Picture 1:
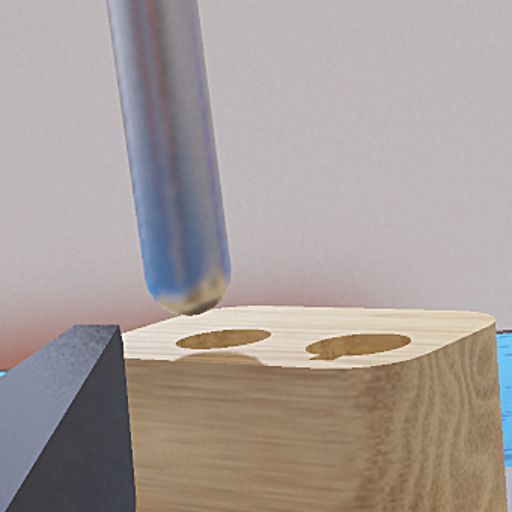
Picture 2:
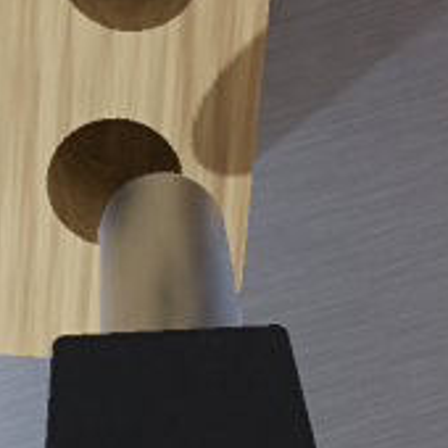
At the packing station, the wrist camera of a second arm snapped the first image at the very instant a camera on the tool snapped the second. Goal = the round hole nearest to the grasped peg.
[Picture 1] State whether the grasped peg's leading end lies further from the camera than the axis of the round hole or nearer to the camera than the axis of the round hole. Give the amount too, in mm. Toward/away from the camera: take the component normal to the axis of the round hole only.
3.6 mm nearer
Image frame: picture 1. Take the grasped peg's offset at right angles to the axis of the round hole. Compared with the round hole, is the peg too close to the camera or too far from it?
Too close
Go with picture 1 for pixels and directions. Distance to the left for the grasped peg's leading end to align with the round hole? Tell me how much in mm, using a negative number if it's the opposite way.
-4.8
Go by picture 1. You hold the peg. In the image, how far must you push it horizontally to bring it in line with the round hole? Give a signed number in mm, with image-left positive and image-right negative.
-4.8 mm
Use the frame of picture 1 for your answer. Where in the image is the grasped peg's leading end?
(193, 314)
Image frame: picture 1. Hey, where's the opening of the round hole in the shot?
(223, 338)
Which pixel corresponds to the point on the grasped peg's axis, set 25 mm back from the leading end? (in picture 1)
(174, 173)
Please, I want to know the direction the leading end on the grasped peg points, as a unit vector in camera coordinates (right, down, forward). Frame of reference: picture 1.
[0.10, 0.97, 0.22]
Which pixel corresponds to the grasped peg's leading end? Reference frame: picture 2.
(160, 212)
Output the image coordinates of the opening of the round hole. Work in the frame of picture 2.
(115, 183)
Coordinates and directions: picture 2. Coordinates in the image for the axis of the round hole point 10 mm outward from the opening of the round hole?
(113, 211)
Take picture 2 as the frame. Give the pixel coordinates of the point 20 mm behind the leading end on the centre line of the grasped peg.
(166, 278)
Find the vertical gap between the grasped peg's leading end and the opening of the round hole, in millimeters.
5.6
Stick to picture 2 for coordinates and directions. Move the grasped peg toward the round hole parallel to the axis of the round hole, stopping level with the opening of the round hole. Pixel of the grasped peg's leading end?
(160, 197)
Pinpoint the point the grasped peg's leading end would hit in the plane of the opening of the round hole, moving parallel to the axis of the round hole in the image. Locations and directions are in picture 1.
(197, 345)
